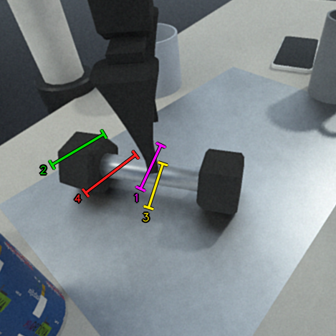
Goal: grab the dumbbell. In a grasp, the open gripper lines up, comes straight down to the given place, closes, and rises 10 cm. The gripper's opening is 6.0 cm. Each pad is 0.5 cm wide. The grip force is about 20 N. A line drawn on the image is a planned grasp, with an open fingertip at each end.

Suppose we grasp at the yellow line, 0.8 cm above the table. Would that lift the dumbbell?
Yes
